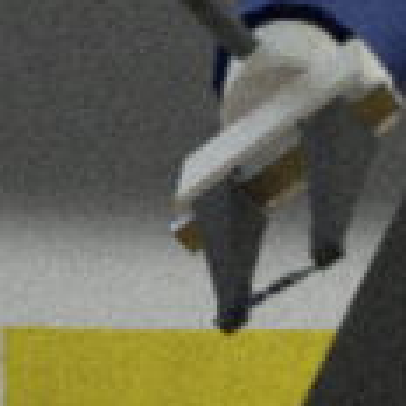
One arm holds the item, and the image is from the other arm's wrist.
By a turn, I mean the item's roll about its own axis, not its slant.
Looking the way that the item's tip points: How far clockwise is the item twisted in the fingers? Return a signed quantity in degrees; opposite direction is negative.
-4
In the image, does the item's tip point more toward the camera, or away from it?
Toward
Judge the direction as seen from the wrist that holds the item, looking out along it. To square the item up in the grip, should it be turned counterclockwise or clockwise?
Clockwise
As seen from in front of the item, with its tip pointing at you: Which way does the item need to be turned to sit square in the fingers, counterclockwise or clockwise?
Counterclockwise
